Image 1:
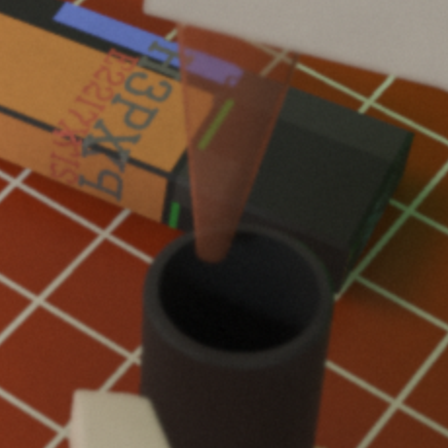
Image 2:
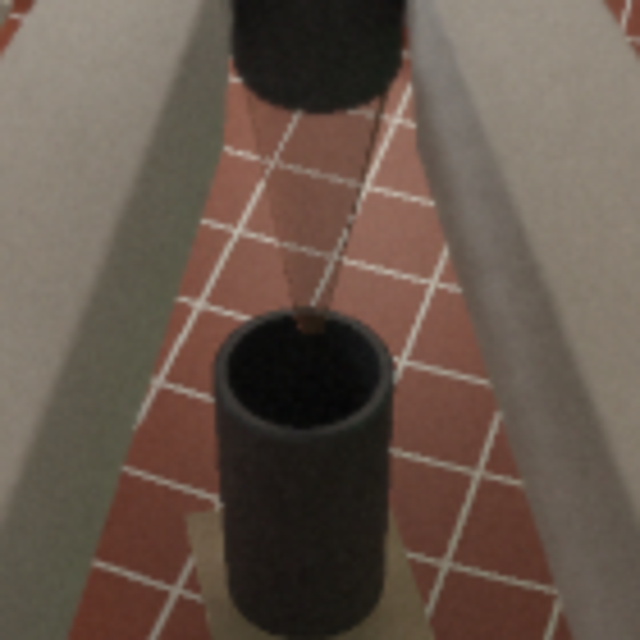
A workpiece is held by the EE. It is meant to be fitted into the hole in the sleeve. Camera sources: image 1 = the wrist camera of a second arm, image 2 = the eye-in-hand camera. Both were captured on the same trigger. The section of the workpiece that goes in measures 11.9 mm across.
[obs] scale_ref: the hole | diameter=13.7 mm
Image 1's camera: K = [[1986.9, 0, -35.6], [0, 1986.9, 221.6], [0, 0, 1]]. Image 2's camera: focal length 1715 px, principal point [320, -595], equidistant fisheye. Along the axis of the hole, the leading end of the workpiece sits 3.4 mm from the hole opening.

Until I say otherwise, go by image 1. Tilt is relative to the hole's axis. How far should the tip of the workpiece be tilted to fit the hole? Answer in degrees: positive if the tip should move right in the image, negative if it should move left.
+2°

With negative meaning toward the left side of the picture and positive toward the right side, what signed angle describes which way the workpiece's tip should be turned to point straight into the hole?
+2°

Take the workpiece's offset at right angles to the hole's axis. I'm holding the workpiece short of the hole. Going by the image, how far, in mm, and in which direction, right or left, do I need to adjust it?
2.5 mm, right

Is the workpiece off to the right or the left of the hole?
It's off to the left.

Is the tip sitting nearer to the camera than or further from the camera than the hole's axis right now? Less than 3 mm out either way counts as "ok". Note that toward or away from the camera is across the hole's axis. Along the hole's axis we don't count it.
ok
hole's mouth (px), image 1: [238, 290]
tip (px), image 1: [211, 251]
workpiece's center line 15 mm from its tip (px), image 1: [228, 123]
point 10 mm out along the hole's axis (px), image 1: [245, 210]
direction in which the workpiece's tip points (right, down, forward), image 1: [0.00, 0.68, 0.74]
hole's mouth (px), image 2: [303, 369]
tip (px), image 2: [310, 324]
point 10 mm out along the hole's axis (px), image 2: [302, 298]
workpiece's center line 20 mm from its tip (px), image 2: [314, 175]
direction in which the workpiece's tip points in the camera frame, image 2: [-0.02, 0.93, 0.36]
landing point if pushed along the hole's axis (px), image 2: [310, 347]
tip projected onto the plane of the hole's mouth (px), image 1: [210, 278]

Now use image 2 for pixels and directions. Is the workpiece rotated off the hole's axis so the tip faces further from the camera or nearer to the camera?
further
